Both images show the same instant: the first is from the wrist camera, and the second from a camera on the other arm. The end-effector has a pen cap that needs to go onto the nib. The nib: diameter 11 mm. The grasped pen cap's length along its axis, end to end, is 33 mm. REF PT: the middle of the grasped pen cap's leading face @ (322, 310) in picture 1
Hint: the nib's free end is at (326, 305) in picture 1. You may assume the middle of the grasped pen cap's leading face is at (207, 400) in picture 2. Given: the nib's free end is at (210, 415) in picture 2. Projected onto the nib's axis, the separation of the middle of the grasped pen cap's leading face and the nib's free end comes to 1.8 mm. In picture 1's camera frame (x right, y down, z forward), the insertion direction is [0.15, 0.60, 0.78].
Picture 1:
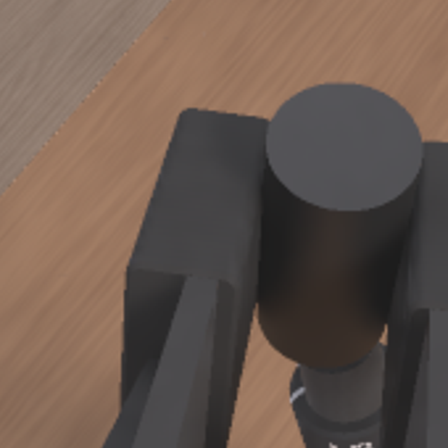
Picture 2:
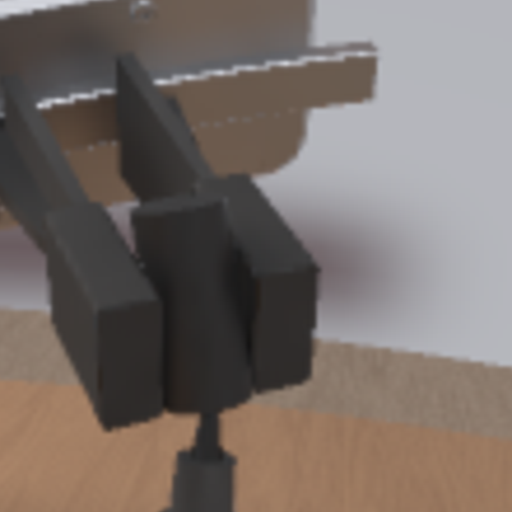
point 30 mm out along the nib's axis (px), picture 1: (282, 139)
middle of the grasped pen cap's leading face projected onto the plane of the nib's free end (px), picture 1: (324, 318)

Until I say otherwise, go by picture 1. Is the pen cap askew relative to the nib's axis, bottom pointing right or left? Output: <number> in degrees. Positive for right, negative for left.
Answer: -11.0

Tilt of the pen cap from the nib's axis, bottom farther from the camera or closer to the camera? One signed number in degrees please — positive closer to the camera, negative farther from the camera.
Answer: -7.4

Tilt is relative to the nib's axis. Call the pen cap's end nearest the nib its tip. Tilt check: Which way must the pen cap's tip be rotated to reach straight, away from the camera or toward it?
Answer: The tip must be rotated 7.4° toward the camera.
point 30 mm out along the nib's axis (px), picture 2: (228, 231)

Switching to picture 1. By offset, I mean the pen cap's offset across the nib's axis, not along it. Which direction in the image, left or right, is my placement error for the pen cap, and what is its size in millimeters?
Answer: Left, 1 mm

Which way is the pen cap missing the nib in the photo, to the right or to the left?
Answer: It's missing it to the left.
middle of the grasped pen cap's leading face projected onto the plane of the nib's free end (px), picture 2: (206, 411)

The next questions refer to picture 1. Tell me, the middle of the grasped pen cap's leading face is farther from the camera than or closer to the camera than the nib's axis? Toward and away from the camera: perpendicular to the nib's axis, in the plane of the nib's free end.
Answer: closer

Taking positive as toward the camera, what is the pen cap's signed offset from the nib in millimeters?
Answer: +2 mm
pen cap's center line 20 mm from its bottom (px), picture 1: (334, 216)

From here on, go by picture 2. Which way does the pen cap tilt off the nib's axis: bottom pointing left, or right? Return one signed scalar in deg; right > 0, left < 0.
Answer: 13.1

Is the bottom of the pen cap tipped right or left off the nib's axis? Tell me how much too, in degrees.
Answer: 13.1° right
